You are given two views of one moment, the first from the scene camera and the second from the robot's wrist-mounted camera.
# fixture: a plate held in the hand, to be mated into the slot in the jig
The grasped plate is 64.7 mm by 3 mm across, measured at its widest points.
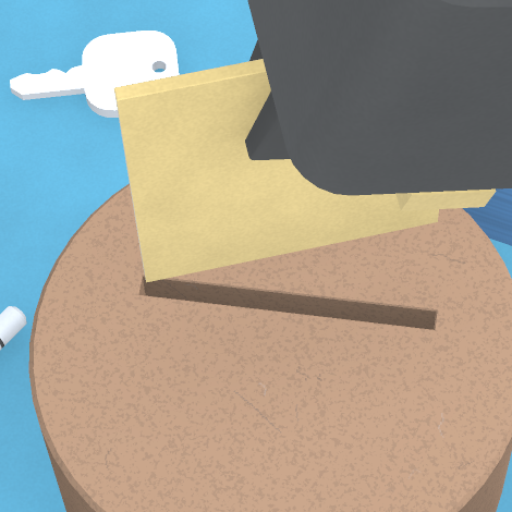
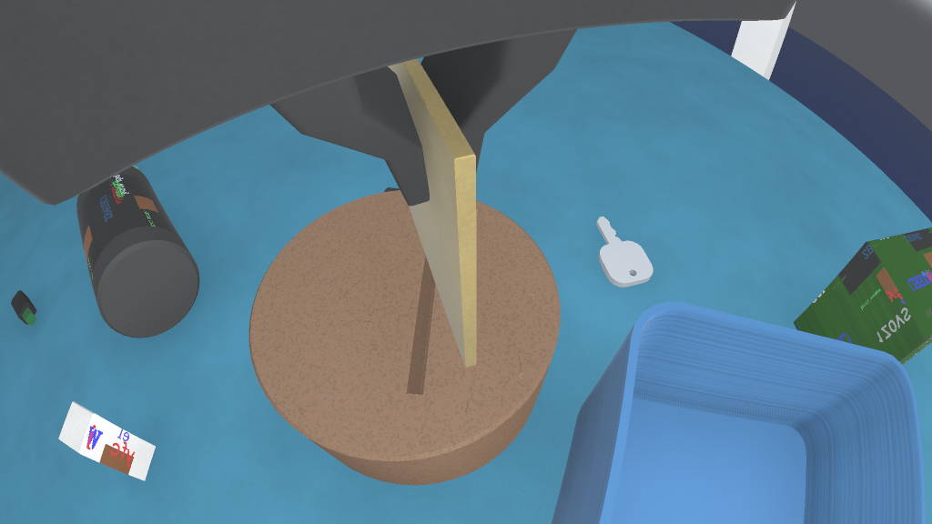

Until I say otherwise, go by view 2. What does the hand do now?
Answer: Twist the plate 21.3 degrees clockwise, as seen from its top. Move the plate 0.005 m left and 0.002 m farther from the camera. Then guide it straight in.
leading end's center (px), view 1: (291, 246)
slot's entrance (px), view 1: (286, 302)
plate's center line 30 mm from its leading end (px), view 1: (290, 169)
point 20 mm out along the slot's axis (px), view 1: (285, 256)
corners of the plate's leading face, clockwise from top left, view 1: (143, 271), (433, 211), (437, 222), (146, 283)
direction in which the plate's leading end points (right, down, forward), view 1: [0.00, 0.50, 0.87]
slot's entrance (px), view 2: (425, 299)
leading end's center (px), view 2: (436, 272)
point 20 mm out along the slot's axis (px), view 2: (419, 262)
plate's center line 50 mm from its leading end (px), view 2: (420, 132)
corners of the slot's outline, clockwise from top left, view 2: (429, 226), (441, 226), (422, 393), (406, 392)
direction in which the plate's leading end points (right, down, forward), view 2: [0.02, 0.62, 0.79]
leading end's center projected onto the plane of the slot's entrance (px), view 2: (440, 301)
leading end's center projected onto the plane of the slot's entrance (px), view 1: (292, 283)
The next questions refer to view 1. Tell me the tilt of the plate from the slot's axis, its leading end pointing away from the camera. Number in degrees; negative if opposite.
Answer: 0.0
